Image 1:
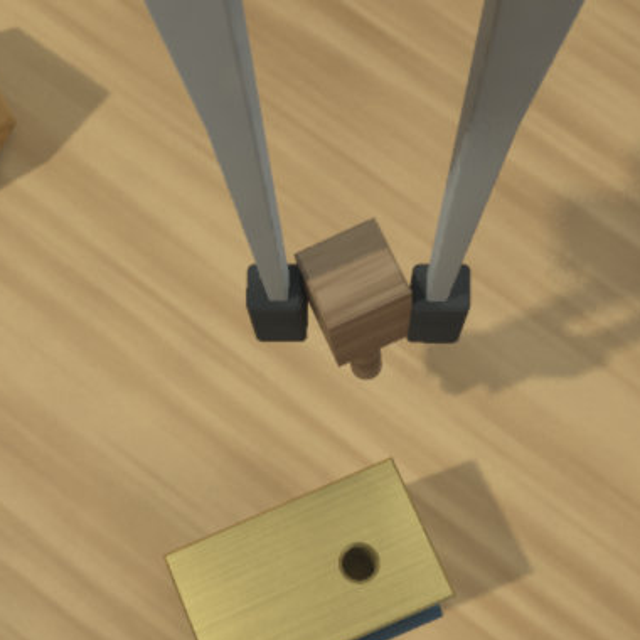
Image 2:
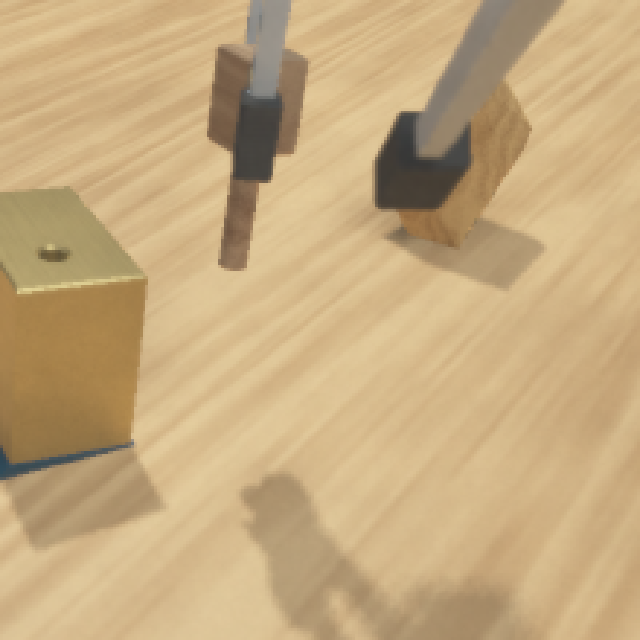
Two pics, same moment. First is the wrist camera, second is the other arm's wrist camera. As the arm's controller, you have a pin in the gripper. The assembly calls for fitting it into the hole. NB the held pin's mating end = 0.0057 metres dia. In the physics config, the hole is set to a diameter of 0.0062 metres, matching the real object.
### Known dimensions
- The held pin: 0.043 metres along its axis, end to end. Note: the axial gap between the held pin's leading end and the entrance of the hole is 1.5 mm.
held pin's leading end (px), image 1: (366, 365)
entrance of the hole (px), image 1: (359, 563)
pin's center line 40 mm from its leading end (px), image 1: (352, 278)
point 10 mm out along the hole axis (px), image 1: (359, 558)
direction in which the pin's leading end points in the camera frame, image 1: [0.14, 0.20, 0.97]
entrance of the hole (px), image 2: (53, 253)
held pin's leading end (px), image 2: (232, 265)
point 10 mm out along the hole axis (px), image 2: (55, 208)
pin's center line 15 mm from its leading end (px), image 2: (242, 194)
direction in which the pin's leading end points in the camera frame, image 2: [-0.07, 0.88, 0.47]
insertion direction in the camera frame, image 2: [-0.07, 0.85, 0.52]
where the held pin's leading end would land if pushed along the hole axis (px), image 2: (231, 271)
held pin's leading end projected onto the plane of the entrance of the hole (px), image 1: (366, 367)
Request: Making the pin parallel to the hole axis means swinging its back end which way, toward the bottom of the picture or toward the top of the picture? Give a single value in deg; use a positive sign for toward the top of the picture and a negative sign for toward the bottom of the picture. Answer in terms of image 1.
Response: 0
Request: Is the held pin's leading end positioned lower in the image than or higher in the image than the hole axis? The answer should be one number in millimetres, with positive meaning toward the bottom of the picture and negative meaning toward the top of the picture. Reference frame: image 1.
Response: -36
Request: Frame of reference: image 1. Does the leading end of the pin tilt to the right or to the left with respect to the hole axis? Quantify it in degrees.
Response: right, 4 deg
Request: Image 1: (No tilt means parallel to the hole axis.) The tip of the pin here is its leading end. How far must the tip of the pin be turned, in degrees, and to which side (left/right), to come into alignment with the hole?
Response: 4 degrees, left
